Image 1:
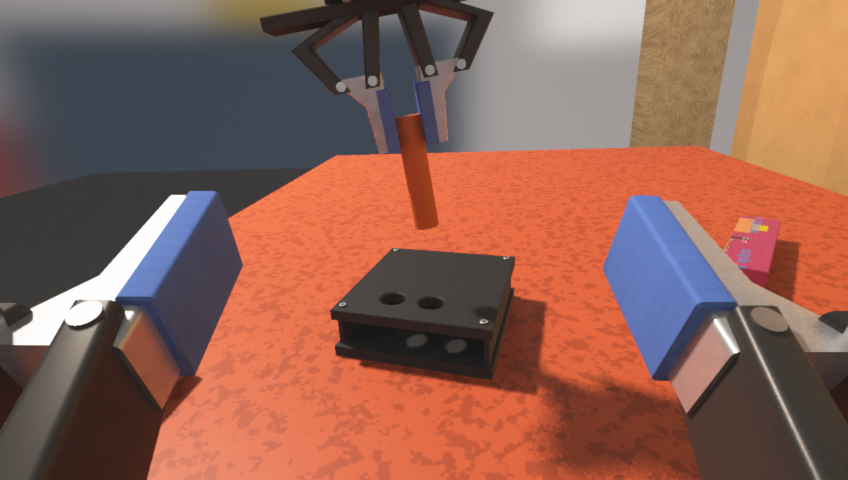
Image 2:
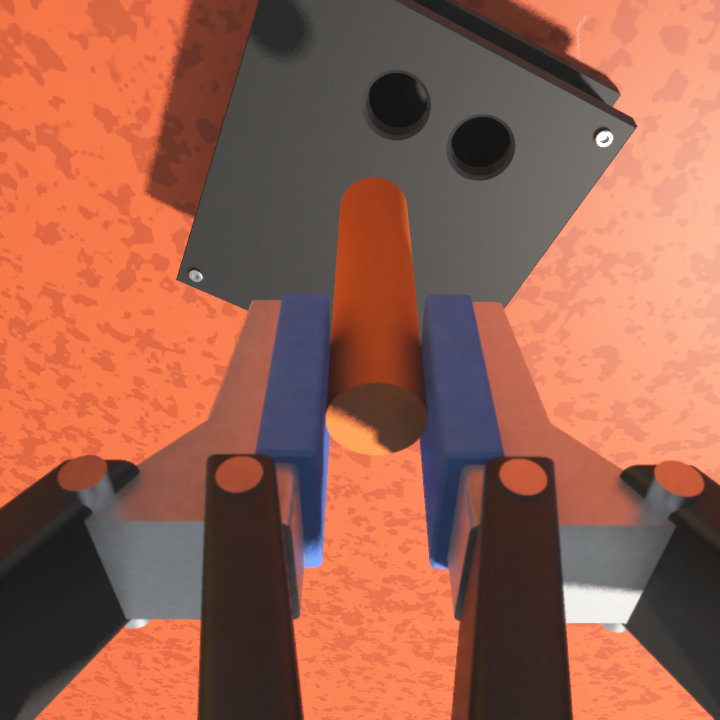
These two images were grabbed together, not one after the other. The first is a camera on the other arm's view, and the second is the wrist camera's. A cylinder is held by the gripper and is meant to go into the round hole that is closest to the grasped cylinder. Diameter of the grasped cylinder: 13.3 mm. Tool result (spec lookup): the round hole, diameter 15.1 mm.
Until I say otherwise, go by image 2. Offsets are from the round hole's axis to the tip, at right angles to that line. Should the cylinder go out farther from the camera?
No
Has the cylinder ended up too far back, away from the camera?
Yes
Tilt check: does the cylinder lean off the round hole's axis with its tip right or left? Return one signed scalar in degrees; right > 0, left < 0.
-7
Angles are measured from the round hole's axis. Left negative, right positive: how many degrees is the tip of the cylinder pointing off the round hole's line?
-7°
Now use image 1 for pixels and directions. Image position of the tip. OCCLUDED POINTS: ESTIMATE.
(427,225)
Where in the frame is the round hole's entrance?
(431,302)
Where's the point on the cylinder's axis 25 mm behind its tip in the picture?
(419,181)
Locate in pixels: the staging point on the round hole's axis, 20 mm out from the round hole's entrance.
(429,270)
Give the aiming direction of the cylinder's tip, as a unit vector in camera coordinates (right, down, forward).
[0.18, 0.92, 0.34]
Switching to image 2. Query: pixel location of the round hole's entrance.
(396,106)
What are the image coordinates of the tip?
(373,208)
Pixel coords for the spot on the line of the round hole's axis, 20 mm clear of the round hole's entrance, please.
(387,136)
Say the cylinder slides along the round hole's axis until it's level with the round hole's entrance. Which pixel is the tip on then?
(395,128)
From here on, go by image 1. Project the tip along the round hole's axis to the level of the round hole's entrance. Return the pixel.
(430,298)
